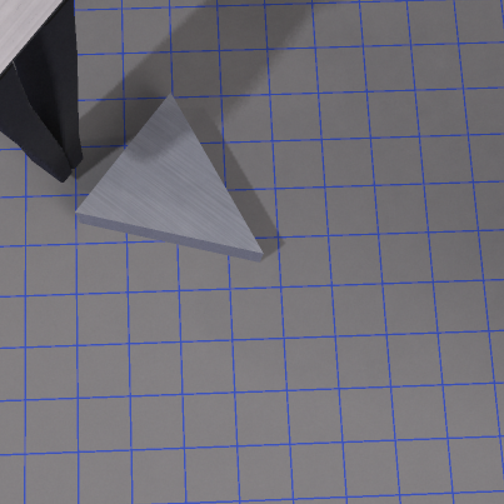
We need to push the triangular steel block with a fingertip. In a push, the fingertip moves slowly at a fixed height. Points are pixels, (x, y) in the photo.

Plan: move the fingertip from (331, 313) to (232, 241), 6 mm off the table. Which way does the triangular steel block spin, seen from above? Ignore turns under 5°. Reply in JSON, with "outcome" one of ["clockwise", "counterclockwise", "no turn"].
{"outcome": "no turn"}

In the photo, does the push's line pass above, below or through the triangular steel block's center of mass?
Through it

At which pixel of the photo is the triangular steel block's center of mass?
(169, 191)

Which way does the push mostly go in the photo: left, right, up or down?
left
